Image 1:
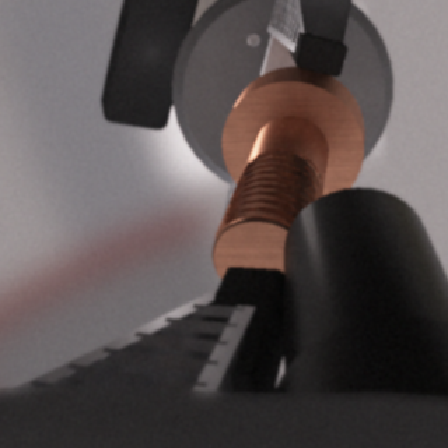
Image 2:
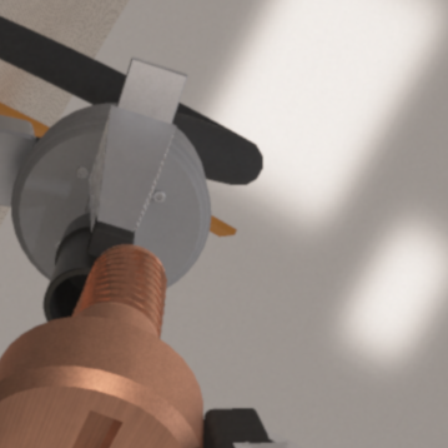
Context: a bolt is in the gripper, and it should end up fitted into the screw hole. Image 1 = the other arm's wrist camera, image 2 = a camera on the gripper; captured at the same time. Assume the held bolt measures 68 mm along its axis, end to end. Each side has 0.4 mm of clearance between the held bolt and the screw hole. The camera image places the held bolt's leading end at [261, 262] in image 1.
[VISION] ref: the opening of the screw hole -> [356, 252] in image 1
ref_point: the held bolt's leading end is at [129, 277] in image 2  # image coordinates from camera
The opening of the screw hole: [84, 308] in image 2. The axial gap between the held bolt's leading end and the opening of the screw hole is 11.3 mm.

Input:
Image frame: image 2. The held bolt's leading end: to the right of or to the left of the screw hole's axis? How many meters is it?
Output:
Right, 0.011 m

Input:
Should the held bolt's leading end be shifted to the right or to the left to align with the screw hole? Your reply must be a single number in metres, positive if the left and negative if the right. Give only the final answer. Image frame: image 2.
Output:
0.011

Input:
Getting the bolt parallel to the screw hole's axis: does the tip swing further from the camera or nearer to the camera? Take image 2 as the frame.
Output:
Further

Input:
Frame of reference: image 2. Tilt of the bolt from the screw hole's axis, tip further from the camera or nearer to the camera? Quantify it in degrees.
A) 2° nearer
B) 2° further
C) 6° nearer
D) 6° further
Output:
C

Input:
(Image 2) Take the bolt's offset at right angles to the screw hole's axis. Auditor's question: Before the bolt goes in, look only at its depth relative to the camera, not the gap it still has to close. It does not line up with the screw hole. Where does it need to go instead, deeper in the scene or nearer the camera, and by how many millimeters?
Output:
Deeper in the scene, 15 mm

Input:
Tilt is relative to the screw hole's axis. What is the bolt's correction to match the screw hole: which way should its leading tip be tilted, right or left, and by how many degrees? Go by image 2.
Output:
Left, 5 degrees

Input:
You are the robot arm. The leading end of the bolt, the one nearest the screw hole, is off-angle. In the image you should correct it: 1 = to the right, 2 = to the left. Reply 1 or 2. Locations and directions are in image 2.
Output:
2
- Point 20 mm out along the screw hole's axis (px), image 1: [346, 203]
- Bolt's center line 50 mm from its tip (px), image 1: [291, 153]
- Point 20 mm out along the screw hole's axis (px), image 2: [78, 340]
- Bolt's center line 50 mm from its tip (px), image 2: [97, 400]
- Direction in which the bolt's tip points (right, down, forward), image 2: [0.18, -0.41, 0.89]
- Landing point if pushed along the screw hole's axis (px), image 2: [129, 263]
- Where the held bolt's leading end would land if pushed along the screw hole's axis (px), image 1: [258, 295]
